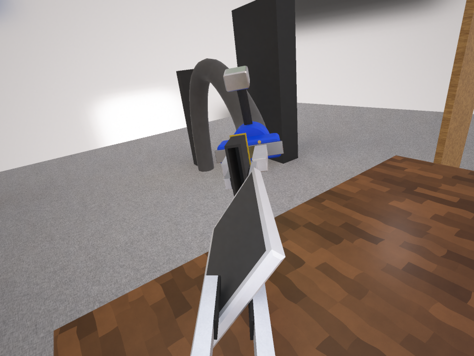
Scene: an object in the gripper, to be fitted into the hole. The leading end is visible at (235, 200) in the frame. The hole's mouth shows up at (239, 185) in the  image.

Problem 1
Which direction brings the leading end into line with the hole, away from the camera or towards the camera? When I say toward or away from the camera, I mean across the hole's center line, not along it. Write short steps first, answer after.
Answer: Leading end at (235, 200), hole at (239, 185)
Gap along the axis ≈ 21.4 mm
Pushed straight in, it lands at (238, 191)
Its miss has a component of 7.0 px away from the camera
Scale that way ≈ 0.94 px/mm
Offset = 7.0 / 0.94 = 7.4 mm
=> Towards

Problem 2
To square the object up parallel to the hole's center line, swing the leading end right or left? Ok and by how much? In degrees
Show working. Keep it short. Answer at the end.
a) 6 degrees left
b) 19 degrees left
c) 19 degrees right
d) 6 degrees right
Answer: Leading end at (235, 200)
50 mm back along its center line: (235, 228)
If it were straight, that would be at (227, 229)
The difference has a component of 7.1 px right
At about 1.38 px/mm, that's 7.1 / 1.38 = 5.1 mm
Its rear end leans asin(5.1 / 50) = 6° that way, so its leading end points left
=> d

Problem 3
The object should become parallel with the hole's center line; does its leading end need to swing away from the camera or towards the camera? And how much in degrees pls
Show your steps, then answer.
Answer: If it were straight, the object would be seen about 26° from end-on
It's seen about 24° from end-on
Its rear end leans 26 - 24 = 2° towards the camera, so its leading end points away from the camera
=> 2 degrees towards

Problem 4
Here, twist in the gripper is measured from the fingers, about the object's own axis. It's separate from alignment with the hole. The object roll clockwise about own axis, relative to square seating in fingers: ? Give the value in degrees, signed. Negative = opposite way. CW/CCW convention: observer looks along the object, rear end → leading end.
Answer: 31

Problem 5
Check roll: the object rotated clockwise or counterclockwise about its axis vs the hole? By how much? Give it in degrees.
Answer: 42 degrees clockwise
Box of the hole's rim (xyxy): [227, 146, 250, 219]
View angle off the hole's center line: 22 degrees
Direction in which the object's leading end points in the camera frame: [0.00, -0.32, 0.95]
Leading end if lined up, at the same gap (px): (237, 193)
